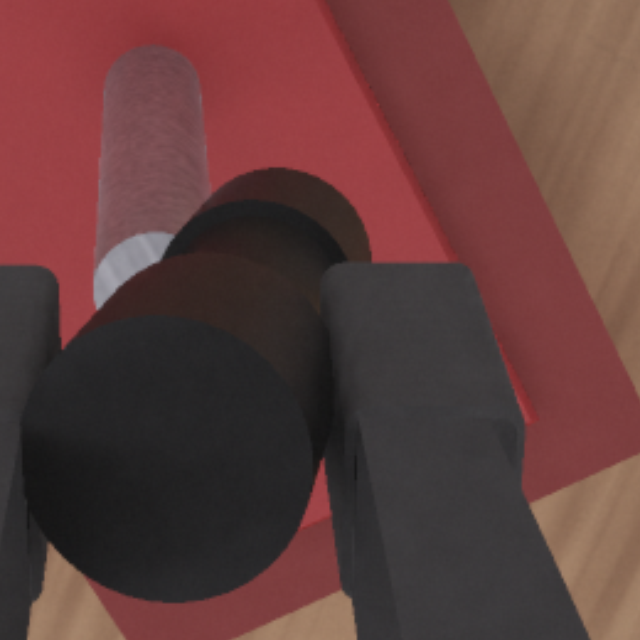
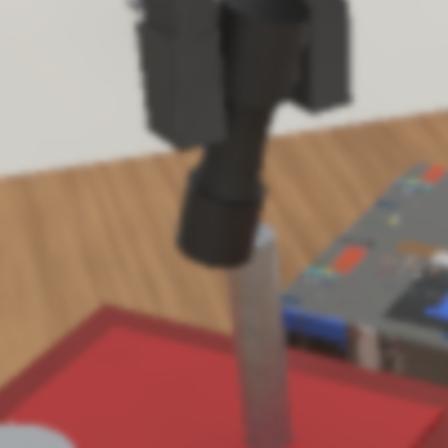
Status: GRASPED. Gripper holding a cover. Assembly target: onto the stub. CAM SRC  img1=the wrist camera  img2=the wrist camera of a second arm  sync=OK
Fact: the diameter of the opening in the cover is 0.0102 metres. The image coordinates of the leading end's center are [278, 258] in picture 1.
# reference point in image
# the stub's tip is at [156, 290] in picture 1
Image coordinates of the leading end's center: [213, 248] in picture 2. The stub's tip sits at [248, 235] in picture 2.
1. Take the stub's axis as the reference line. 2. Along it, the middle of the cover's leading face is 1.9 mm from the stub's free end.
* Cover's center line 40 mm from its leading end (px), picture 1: [184, 425]
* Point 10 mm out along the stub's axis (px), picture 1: [157, 352]
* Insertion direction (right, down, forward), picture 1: [-0.06, -0.39, 0.92]
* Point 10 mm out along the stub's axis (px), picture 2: [243, 184]
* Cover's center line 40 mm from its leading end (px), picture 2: [258, 36]
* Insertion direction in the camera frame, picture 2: [0.00, 0.81, 0.58]
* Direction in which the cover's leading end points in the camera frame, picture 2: [-0.28, 0.76, 0.59]
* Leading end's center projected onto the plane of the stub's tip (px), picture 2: [214, 257]
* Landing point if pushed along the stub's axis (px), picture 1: [276, 247]
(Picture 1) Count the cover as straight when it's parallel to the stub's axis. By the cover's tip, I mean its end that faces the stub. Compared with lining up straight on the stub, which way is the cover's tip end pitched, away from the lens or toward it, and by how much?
Away from the lens, 13°
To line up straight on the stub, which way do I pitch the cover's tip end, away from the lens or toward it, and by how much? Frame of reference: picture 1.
Toward the lens, 13°
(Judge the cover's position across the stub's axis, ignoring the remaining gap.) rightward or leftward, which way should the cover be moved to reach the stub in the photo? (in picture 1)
leftward
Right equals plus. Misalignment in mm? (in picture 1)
9 mm
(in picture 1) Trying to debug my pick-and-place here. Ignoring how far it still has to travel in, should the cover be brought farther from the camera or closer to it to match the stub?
Farther
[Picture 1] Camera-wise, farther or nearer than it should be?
Nearer
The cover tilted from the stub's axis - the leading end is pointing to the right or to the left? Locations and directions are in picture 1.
Right
